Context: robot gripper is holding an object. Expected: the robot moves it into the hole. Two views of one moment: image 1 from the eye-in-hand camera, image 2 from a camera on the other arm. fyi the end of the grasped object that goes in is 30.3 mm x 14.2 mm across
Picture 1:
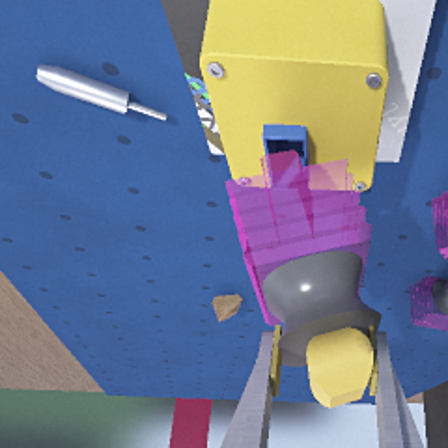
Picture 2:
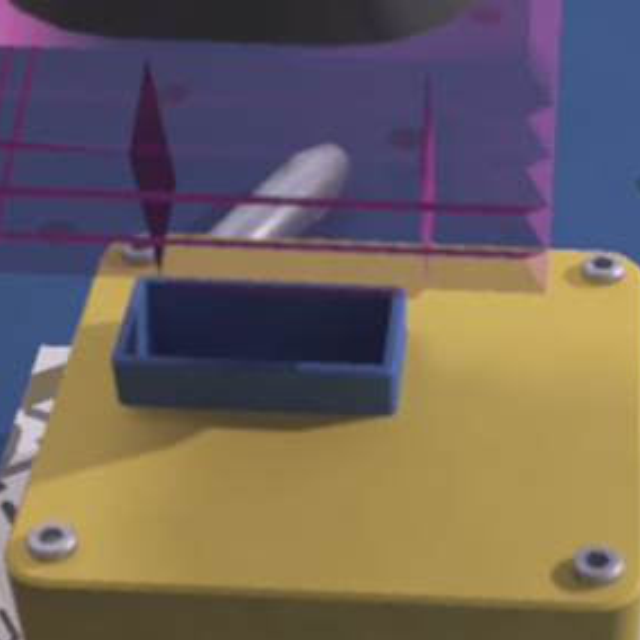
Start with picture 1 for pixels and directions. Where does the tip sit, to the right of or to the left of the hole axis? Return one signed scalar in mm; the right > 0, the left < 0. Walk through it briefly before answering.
Tip at (281, 176), hole at (287, 166)
Gap along the axis ≈ 9.4 mm
Pushed straight in, it lands at (282, 157)
Its miss has a component of 5.7 px to the left
Scale that way ≈ 2.44 px/mm
Offset = 5.7 / 2.44 = 2.3 mm
So: -2.3
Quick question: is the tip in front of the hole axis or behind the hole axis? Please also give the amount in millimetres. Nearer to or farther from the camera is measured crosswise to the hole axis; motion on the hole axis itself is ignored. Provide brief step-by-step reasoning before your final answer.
Picture 1: tip at (281, 176), hole at (287, 166)
Picture 2: tip at (301, 250), hole at (261, 322)
Let g be the gap along the axis, d the offset away from picture 1's camera, and s the offset to the right in picture 1
s ≈ -2.4 mm
In picture 1 it looks 4.1 mm out along the axis: 0.77 g + 0.64 d = 4.1
In picture 2 it looks 5.4 mm across the axis (right is positive): -0.95 d - 0.31 s = 5.4
Solving: g = 9.4 mm, d = -4.9 mm
So: in front, 4.9 mm
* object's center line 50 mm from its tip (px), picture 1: (313, 283)
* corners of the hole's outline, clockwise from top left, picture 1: (265, 139), (303, 141), (306, 189), (273, 187)
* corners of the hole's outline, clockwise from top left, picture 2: (144, 280), (394, 290), (383, 365), (122, 355)
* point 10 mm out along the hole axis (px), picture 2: (254, 253)
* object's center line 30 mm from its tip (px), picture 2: (274, 68)
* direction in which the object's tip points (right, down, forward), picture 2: [0.00, 0.48, 0.88]
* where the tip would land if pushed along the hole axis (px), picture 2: (306, 314)
